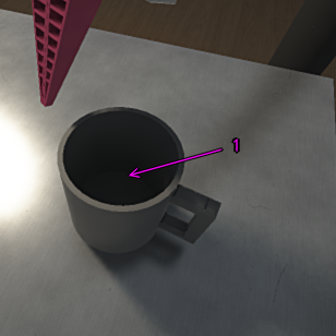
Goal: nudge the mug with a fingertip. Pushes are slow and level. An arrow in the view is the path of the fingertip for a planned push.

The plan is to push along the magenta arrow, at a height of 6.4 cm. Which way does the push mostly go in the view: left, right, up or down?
left

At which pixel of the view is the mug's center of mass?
(124, 193)

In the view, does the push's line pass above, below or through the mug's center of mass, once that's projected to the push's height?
Through it

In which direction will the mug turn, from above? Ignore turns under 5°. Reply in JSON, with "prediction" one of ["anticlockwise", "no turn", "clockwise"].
{"prediction": "no turn"}
